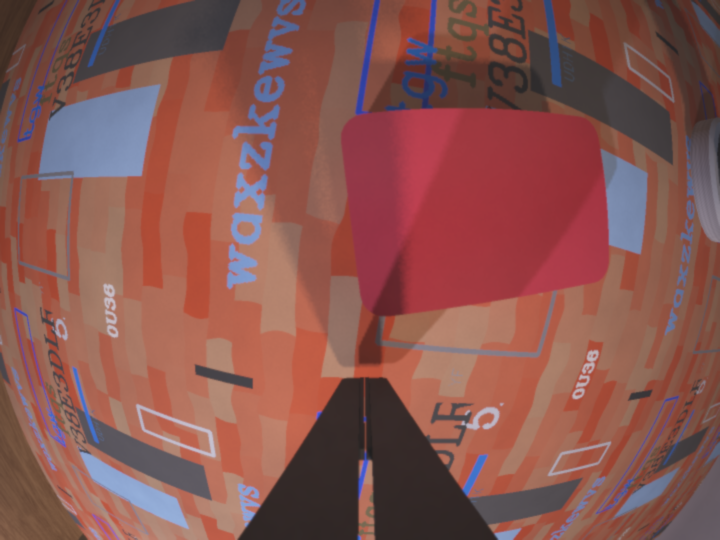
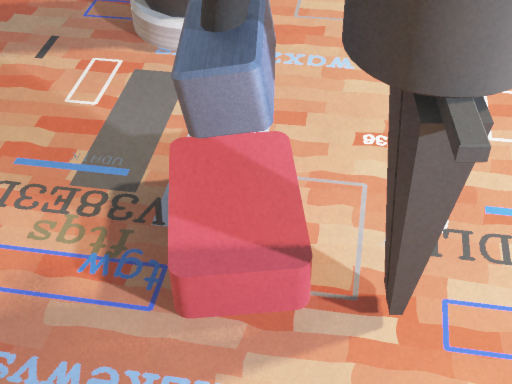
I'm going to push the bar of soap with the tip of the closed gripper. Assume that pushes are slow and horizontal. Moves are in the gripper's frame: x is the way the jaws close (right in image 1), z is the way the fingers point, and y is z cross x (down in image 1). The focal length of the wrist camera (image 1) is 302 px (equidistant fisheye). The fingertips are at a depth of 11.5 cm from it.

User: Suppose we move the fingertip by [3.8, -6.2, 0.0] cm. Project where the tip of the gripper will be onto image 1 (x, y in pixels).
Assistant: [466, 224]

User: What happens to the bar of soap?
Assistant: It slides, and turns clockwise by about 5° (seen from above).
